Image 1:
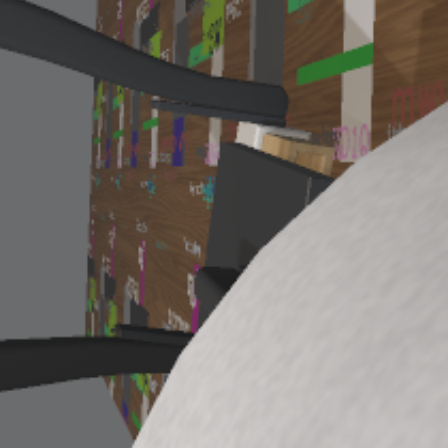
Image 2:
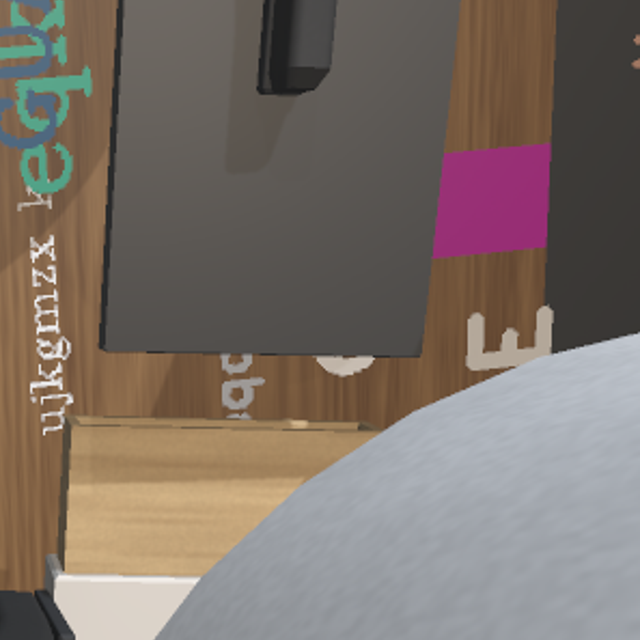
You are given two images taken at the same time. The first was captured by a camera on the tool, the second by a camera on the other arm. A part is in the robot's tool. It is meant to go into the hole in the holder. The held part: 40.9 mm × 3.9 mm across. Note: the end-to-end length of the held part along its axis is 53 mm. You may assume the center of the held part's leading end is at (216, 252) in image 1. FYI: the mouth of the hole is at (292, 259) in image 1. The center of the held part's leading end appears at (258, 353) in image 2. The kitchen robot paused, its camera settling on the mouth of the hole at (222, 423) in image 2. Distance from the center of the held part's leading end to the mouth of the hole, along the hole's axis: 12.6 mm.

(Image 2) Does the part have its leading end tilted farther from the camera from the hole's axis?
no
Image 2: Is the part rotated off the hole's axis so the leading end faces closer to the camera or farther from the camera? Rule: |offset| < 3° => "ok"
ok
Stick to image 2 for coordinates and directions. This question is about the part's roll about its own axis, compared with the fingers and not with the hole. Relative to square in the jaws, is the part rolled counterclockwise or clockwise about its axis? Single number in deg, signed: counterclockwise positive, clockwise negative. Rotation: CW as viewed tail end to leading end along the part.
-5
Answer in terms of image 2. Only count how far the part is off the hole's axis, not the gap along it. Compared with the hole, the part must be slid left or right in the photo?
Left
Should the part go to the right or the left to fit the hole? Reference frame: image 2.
It should go to the left.
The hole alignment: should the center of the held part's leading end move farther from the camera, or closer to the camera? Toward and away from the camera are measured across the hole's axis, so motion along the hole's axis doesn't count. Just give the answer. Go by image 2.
farther
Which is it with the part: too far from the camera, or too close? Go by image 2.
Too close to the camera, 17.1 mm.
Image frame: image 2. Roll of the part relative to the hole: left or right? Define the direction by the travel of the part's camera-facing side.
right
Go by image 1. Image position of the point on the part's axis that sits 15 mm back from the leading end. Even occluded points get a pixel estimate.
(236, 269)
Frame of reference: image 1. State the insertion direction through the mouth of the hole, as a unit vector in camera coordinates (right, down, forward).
[0.04, -0.08, 1.00]
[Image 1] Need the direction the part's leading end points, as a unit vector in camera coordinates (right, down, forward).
[0.01, -0.09, 1.00]
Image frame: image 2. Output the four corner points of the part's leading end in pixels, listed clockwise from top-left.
(98, 349), (406, 355), (421, 358), (104, 352)
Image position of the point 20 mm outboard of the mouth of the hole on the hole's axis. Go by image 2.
(234, 286)
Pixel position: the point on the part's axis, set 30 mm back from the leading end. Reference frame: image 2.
(278, 111)
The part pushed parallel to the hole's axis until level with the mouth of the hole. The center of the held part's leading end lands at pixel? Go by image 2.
(250, 449)
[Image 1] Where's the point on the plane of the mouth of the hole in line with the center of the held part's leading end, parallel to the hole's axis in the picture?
(204, 240)
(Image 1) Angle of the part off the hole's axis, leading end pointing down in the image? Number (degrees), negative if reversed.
0
